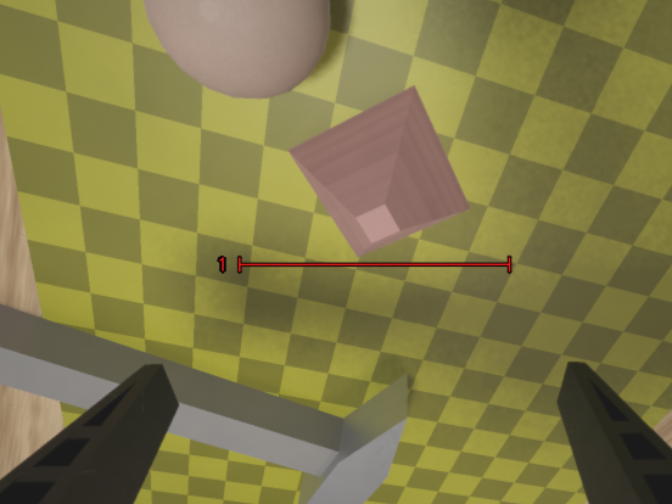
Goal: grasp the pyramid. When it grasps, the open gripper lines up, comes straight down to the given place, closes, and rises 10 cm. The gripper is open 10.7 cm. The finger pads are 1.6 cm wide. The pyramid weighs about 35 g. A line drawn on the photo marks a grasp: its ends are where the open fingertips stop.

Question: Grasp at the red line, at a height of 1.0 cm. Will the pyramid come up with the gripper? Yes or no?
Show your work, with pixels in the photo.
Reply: Open fingertips: (239, 264) and (509, 264)
Way in: clear.
The fingers overlap it by 0.3 cm from their tips.
They meet a corner or a slope.
That's too steep for friction to hold.
Answer: No
